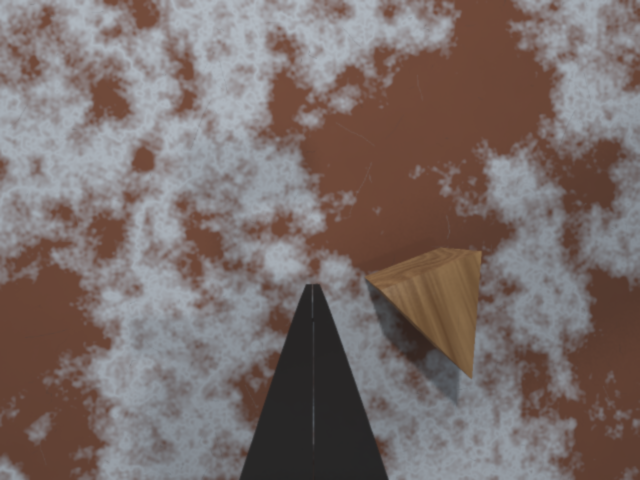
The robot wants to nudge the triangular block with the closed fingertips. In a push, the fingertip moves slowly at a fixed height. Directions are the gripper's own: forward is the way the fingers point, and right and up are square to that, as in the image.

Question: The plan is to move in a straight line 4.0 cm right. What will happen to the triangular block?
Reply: It slides, and turns clockwise by about 20° (seen from above).
